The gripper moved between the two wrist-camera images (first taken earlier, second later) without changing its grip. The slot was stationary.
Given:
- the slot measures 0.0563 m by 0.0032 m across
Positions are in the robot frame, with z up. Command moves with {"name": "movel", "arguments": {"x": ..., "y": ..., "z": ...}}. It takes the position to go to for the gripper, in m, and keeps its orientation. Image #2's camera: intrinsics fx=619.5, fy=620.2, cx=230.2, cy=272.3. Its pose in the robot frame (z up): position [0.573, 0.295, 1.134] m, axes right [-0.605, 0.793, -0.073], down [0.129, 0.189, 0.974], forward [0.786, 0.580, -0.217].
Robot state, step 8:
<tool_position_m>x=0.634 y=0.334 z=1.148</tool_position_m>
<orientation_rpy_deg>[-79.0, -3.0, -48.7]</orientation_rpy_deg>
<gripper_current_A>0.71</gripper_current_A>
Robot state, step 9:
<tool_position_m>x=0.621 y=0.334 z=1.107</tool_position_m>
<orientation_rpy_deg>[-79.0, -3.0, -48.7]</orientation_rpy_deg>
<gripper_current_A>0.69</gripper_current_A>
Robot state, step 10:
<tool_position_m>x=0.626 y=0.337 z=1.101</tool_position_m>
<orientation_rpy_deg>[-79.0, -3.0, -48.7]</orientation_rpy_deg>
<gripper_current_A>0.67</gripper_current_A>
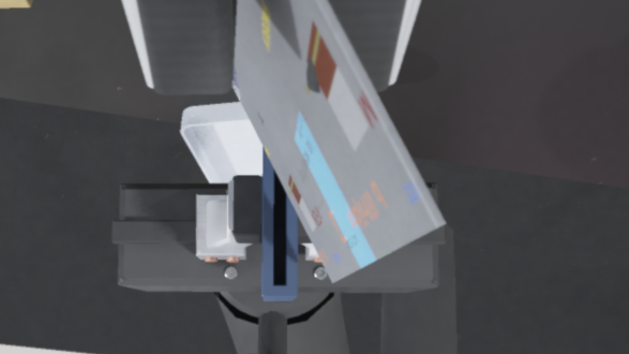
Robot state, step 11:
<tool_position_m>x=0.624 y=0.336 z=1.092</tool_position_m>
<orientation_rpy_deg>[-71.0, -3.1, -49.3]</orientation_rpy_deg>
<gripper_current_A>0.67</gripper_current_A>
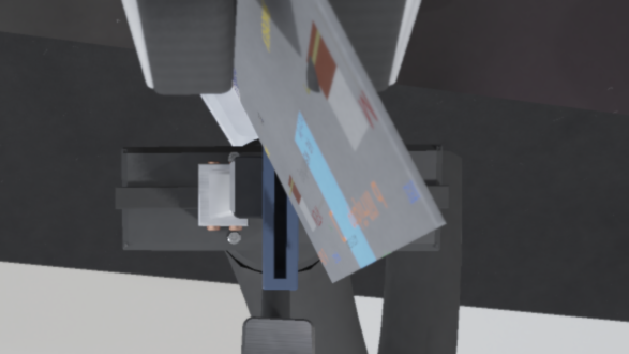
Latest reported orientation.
[-71.0, -3.1, -49.3]
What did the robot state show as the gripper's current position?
x=0.624 y=0.336 z=1.092
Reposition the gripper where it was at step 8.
{"name": "movel", "arguments": {"x": 0.634, "y": 0.334, "z": 1.148}}
